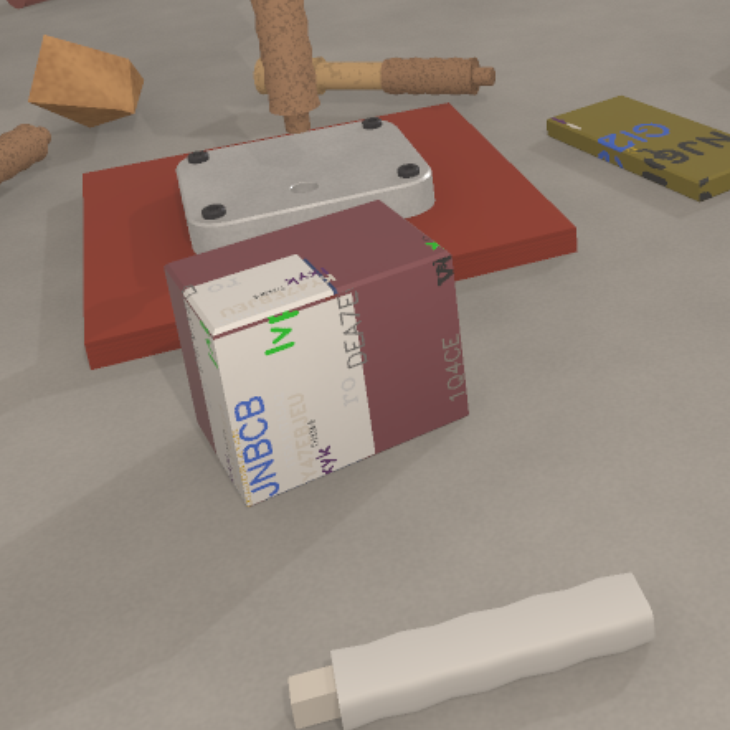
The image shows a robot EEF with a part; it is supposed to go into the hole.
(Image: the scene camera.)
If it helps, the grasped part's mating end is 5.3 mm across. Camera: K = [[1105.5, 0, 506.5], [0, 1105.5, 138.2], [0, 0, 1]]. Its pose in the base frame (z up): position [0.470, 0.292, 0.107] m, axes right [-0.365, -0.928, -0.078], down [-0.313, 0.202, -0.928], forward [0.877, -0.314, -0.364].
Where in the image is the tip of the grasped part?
[298, 129]

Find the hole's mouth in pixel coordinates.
[304, 187]

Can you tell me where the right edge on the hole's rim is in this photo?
[318, 185]

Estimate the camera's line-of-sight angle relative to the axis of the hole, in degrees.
67

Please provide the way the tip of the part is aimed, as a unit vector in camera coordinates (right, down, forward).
[0.08, 0.93, 0.36]

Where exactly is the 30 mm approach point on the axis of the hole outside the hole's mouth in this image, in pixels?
[283, 54]

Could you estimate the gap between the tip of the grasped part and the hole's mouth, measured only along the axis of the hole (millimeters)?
12.6

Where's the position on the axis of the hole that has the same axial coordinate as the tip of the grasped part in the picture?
[295, 132]

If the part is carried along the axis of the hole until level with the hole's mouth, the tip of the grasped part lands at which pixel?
[306, 183]

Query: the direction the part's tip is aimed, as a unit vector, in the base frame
[0.00, 0.00, -1.00]

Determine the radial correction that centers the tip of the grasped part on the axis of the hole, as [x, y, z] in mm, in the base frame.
[-1.7, 0.9, 0.0]

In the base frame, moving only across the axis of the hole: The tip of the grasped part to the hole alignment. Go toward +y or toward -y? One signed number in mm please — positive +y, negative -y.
0.9

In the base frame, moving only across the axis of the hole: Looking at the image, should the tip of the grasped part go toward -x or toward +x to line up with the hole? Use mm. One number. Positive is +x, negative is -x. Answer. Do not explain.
-1.7
